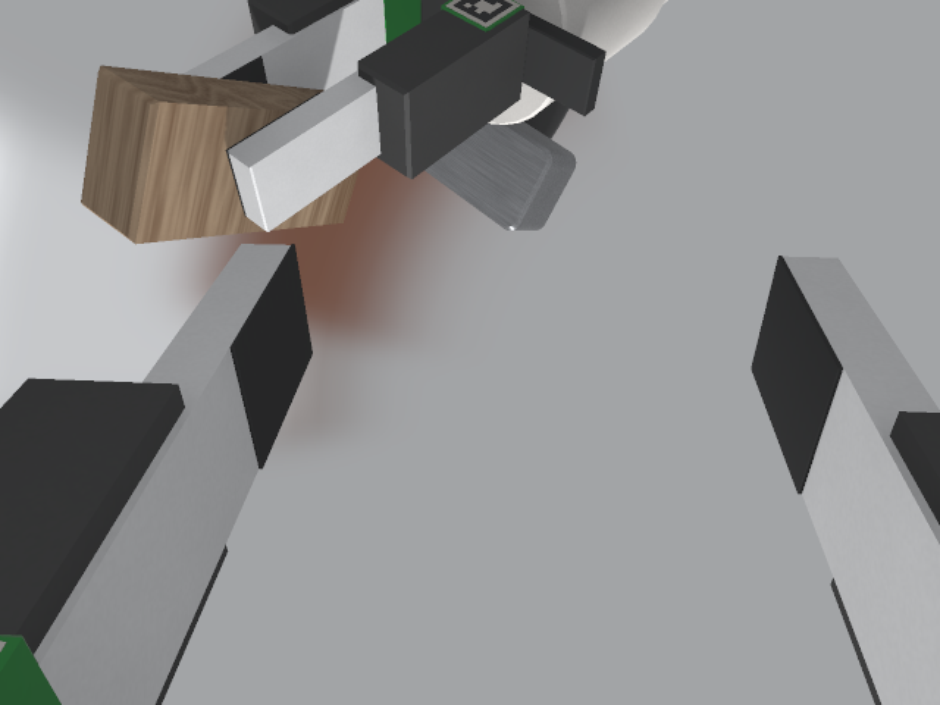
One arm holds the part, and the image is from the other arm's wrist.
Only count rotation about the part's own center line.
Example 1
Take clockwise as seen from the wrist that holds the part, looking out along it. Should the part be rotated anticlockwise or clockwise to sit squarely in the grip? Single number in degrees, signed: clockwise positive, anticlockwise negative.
-3
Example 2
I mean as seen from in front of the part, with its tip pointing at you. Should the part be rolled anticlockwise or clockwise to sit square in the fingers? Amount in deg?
3° clockwise
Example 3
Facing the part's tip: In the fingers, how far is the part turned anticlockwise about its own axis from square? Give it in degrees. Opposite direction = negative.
3
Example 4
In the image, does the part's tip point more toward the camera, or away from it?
toward
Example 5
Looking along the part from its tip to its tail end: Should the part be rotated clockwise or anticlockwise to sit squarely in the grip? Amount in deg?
3° clockwise
